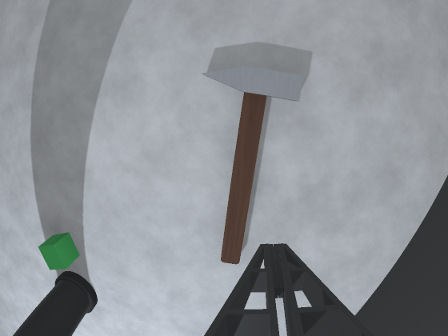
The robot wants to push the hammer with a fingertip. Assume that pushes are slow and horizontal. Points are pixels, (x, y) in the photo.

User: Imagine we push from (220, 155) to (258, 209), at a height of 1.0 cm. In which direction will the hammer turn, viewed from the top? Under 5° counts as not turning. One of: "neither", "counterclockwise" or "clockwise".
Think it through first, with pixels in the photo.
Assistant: In the photo, it goes mostly down.
The center of mass is at (258, 94).
The push's line passes left of the center of mass.
Pushing down, left of the center of mass, turns it counterclockwise.
Answer: counterclockwise
